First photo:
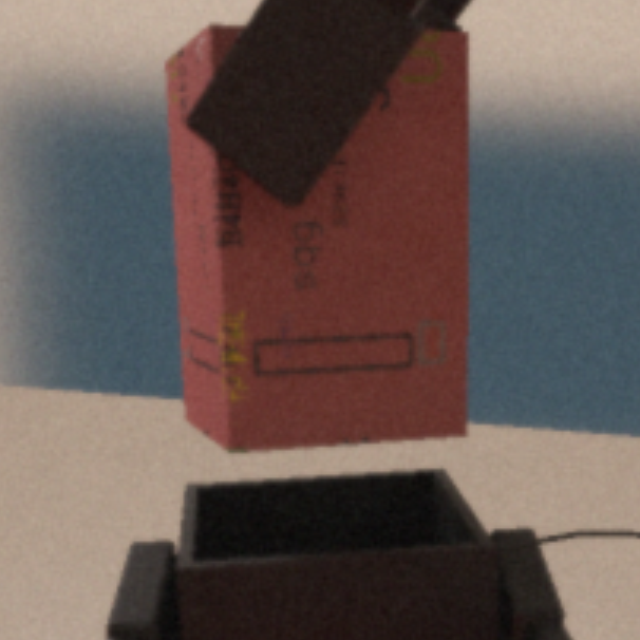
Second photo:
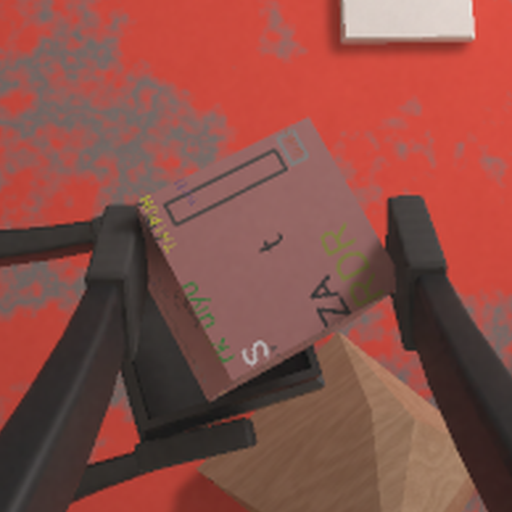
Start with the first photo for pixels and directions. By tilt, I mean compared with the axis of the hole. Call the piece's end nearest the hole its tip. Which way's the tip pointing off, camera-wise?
Toward the camera.
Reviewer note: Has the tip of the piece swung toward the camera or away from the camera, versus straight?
The tip has swung 4.1° toward the camera.
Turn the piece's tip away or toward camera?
away
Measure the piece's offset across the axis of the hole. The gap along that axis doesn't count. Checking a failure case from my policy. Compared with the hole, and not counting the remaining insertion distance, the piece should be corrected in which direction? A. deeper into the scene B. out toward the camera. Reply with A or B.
B
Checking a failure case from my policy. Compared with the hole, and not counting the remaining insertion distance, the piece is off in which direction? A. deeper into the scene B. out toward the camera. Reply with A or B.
A
